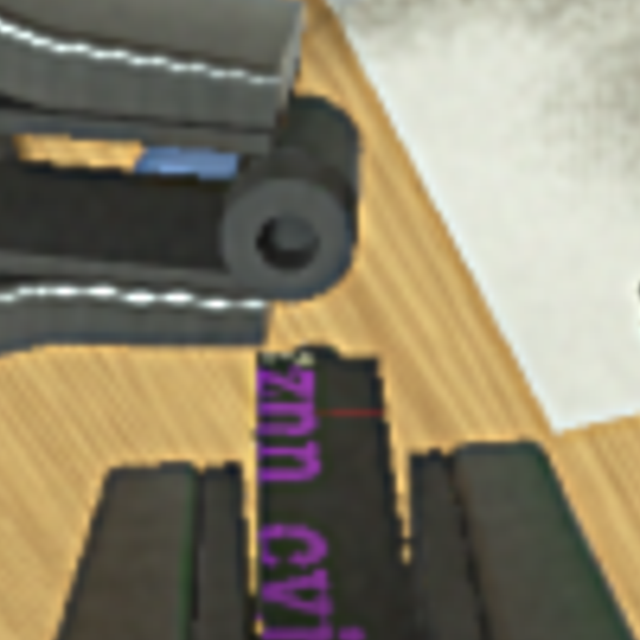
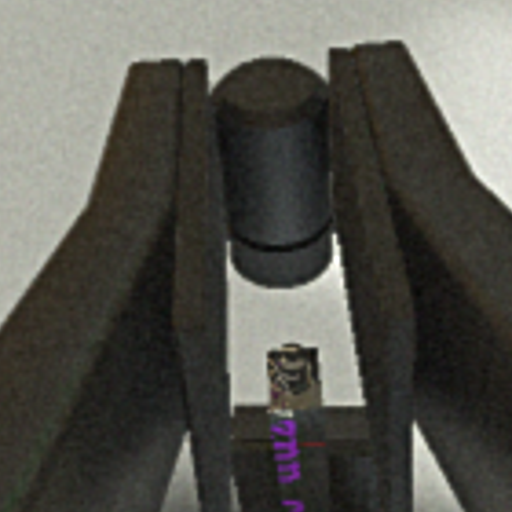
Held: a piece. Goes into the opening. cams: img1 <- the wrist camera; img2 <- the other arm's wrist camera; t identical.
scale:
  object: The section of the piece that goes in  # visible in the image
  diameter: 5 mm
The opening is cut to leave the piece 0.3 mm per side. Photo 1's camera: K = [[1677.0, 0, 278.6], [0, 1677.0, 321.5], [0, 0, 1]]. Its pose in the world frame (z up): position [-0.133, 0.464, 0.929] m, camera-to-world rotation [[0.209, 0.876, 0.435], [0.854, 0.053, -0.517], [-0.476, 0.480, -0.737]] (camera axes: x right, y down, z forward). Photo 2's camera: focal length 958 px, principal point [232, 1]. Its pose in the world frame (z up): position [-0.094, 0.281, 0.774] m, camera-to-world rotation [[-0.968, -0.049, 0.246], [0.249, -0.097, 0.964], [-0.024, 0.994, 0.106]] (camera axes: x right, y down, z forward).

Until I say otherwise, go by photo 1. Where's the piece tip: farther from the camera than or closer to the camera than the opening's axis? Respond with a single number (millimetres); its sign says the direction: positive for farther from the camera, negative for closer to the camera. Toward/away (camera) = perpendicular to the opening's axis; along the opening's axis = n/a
-0.4
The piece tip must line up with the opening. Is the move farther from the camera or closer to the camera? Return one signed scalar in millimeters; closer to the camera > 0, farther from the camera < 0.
-0.4
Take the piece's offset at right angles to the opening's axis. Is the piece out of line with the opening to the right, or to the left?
right
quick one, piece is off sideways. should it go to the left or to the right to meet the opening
to the left
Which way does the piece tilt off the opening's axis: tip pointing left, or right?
Left
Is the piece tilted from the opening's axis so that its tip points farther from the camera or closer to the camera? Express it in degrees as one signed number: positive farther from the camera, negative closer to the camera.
1
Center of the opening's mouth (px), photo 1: [288, 243]
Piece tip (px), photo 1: [313, 363]
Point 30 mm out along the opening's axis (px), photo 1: [261, 413]
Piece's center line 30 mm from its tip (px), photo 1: [331, 592]
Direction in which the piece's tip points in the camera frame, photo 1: [-0.02, -0.45, 0.89]
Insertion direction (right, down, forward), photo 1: [0.07, -0.46, 0.89]
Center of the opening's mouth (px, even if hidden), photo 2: [282, 251]
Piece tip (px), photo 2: [291, 356]
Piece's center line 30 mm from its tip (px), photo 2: [304, 476]
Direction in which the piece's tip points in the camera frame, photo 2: [-0.10, -0.81, -0.58]
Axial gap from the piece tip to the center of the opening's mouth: 22.3 mm
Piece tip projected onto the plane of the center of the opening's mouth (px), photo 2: [281, 230]
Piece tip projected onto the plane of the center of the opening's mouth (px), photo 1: [326, 244]
